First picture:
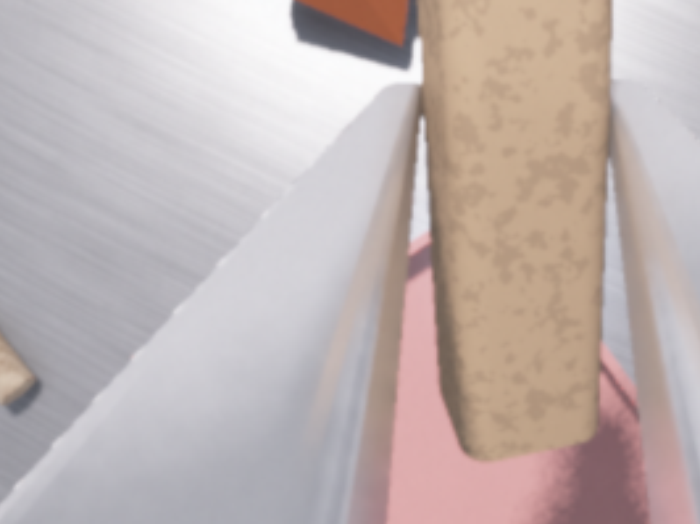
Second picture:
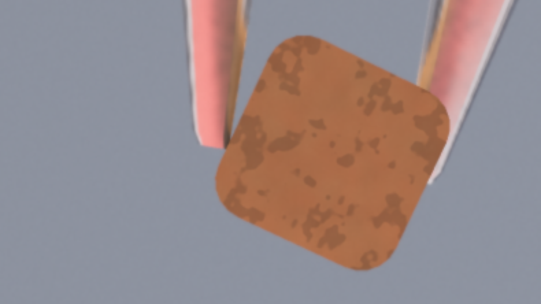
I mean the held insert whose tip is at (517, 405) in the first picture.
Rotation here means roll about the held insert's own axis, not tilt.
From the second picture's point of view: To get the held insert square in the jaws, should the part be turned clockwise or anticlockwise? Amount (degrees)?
anticlockwise, 16°
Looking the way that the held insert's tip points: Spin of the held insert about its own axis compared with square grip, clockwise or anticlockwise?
anticlockwise
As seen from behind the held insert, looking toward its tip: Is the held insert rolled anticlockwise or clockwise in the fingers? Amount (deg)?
anticlockwise, 16°
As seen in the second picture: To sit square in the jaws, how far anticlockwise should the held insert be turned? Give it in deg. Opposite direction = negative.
16
